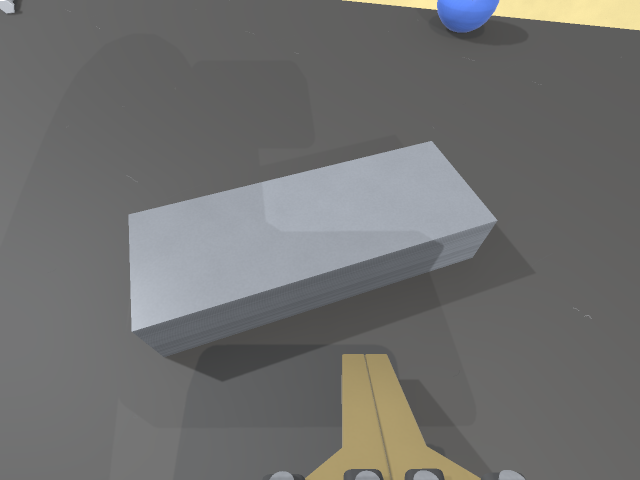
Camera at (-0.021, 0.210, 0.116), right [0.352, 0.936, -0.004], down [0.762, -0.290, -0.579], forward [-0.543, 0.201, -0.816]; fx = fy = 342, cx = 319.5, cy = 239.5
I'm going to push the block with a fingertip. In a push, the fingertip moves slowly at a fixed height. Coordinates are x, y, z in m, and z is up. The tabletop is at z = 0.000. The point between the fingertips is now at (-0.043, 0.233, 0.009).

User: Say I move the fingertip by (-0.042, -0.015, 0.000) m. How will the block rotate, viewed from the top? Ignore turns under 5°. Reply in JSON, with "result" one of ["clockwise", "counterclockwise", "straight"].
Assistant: {"result": "clockwise"}

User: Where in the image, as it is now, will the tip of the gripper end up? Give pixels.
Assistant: (277, 270)

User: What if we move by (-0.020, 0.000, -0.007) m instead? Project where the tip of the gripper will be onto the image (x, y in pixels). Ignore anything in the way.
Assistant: (338, 318)
